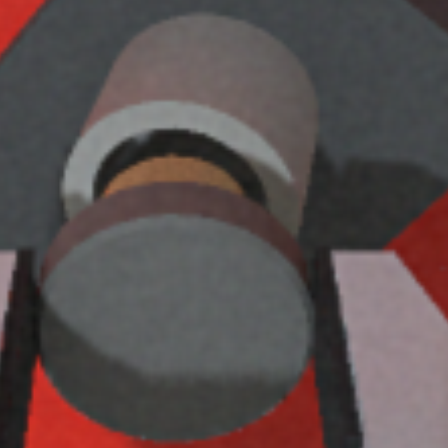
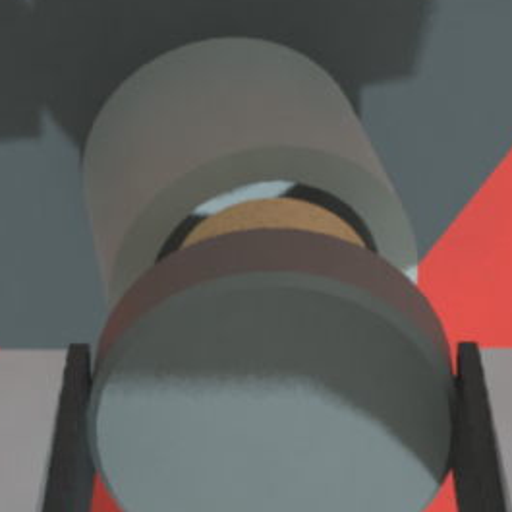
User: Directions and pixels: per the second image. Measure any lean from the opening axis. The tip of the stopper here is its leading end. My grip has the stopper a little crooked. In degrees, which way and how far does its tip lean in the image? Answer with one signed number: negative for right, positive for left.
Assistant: -10.9°
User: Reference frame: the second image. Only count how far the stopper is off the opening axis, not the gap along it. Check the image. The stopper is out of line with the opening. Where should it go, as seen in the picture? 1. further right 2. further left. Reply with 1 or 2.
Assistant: 2
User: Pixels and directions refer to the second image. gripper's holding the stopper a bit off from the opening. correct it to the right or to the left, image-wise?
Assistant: to the left
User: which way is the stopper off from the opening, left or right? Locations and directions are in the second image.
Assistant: right
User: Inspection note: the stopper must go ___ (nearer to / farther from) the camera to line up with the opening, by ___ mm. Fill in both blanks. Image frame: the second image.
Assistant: Farther from, 1 mm
